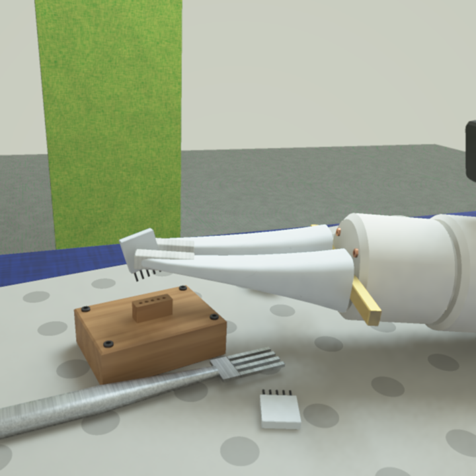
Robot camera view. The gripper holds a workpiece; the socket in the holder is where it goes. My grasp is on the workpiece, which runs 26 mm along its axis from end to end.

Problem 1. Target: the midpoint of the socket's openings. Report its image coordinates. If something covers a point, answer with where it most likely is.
[152, 300]
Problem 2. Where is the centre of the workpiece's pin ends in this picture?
[149, 276]
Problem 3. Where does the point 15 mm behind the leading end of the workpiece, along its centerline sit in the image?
[141, 252]
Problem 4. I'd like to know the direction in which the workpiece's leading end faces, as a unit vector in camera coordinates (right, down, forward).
[0.20, 0.90, 0.39]
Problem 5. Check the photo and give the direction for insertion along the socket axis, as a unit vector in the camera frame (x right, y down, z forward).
[-0.05, 0.94, 0.35]
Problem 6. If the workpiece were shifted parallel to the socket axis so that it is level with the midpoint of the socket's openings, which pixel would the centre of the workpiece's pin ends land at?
[149, 297]
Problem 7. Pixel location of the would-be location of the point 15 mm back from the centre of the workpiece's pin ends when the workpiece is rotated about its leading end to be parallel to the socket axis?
[148, 251]
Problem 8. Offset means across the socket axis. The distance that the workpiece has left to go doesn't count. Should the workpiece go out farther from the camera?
No
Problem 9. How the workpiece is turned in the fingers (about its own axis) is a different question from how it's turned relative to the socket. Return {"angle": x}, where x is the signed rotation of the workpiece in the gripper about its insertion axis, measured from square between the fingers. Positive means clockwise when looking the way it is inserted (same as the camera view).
{"angle": -24}
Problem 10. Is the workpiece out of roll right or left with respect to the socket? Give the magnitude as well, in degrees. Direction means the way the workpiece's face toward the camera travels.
2 deg left
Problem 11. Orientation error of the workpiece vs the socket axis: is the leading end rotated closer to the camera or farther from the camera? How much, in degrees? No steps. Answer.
1 deg farther
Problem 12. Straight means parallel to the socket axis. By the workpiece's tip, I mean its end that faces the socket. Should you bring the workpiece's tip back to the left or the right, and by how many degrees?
The left, 15°
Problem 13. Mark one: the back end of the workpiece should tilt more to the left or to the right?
right
